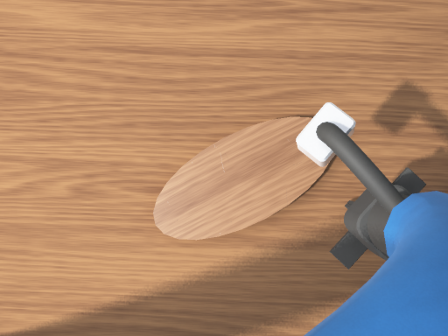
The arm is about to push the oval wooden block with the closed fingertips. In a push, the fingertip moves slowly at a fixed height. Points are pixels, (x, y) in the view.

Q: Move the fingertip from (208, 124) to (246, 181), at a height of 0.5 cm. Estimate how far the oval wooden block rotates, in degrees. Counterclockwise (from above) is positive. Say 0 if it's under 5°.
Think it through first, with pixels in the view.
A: In the view, it goes mostly down.
The center of mass is at (244, 177).
The push's line passes through the center of mass.
Pushing down, through the center of mass, slides it with almost no turn.
Answer: 0
